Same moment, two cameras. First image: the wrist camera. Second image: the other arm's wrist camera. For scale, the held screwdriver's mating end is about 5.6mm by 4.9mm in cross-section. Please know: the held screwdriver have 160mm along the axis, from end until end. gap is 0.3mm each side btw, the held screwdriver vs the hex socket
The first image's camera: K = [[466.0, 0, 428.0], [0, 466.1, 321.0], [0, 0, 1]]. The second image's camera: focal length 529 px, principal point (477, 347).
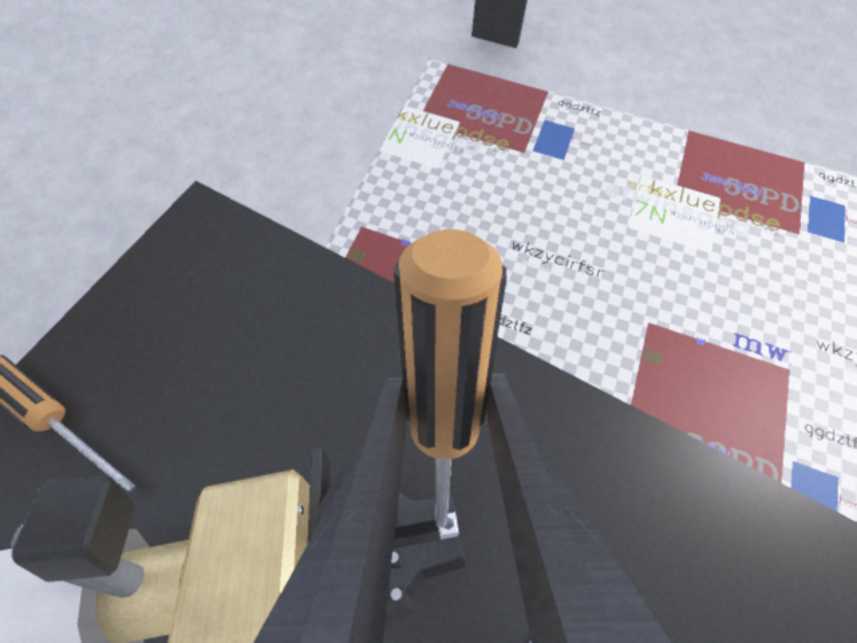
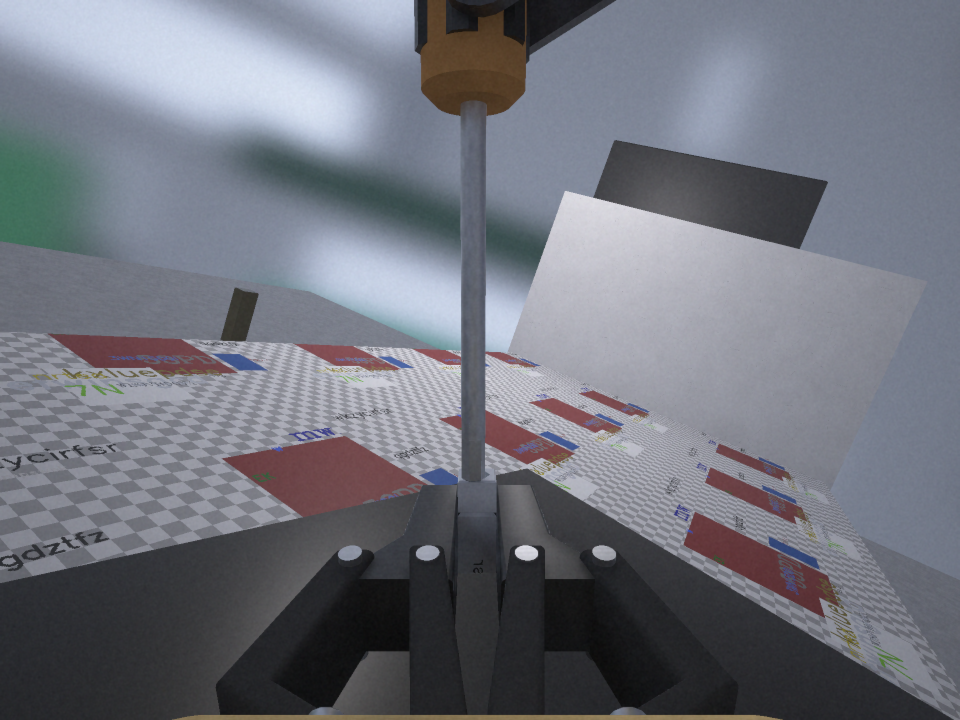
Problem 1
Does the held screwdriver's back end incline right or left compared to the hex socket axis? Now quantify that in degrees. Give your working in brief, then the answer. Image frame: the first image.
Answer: Tip at (441, 522)
50 mm back along its center line: (443, 476)
If it were straight, that would be at (439, 476)
The difference has a component of 3.7 px right
At about 2.58 px/mm, that's 3.7 / 2.58 = 1.4 mm
Its back end leans asin(1.4 / 50) = 2° that way, so its tip points left
Final answer: Right, 2°
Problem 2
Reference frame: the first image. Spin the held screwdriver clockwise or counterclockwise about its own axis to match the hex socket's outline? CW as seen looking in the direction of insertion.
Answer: Clockwise
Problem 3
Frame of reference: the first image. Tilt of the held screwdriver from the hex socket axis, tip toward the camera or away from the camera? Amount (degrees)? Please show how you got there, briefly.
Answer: Tip at (441, 522)
50 mm back along its center line: (443, 476)
If it were straight, that would be at (439, 476)
The difference has a component of 0.3 px away from the camera
At about 2.48 px/mm, that's 0.3 / 2.48 = 0.1 mm
Its back end leans asin(0.1 / 50) = 0° that way
Final answer: 0°
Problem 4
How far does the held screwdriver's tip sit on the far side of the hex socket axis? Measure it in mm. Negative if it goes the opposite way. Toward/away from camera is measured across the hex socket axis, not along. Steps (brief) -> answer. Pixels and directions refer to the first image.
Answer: The first image: tip at (441, 522), hex socket at (447, 523)
The second image: tip at (473, 478), hex socket at (477, 474)
Let g be the gap along the axis, d the offset away from the first image's camera, and s the offset to the right in the first image
s ≈ -3.0 mm
In the first image it looks 0.5 mm out along the axis: 0.32 g + 0.95 d + 0.02 s = 0.5
In the second image it looks -0.9 mm out along the axis: 0.93 g + 0.05 d + 0.38 s = -0.9
Solving: g = 0.2 mm, d = 0.5 mm
Final answer: 0.5
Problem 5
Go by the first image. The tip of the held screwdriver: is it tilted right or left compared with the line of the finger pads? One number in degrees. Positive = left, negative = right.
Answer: 3
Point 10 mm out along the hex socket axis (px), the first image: (447, 515)
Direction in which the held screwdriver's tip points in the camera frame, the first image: [0.01, 0.68, 0.74]
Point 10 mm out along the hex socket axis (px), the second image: (477, 434)
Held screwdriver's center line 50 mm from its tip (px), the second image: (473, 264)
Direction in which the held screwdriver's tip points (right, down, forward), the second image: [0.00, 0.99, 0.12]
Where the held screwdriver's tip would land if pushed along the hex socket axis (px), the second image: (473, 479)
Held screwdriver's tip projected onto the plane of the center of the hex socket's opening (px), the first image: (441, 522)
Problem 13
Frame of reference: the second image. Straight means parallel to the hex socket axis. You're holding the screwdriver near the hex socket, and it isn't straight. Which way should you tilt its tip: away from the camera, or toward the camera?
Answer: away
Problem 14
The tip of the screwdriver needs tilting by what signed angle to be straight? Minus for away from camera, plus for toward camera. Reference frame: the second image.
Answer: -2°
